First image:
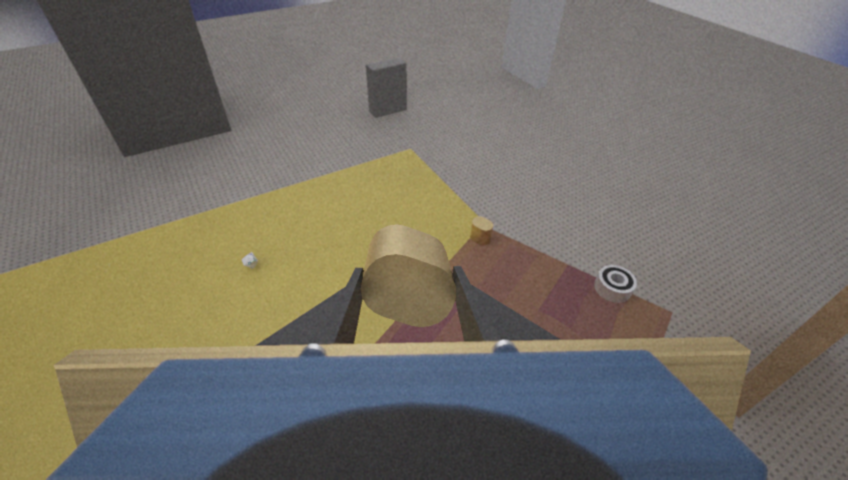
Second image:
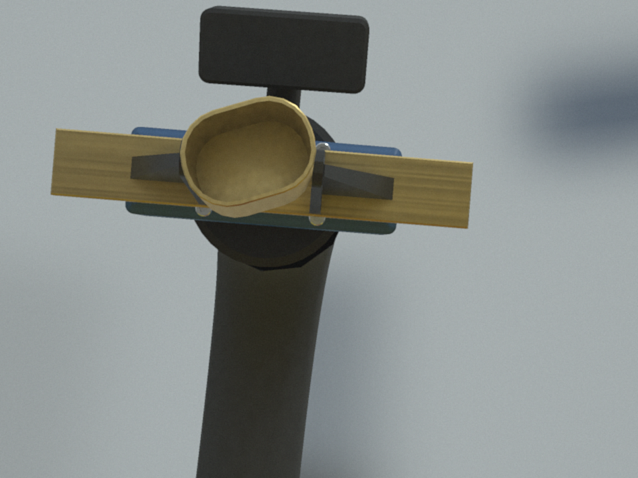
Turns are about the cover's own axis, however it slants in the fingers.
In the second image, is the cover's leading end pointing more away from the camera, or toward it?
Toward
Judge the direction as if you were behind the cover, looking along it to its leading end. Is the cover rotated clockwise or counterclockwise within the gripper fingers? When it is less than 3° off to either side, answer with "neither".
Clockwise
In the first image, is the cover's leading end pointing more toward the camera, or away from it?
Away
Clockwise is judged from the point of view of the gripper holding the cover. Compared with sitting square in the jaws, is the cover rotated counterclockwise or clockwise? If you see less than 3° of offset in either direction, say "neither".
Clockwise
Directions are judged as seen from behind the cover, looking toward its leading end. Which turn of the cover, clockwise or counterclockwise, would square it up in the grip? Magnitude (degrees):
Counterclockwise, 21°
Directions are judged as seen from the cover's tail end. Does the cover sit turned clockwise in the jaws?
Yes
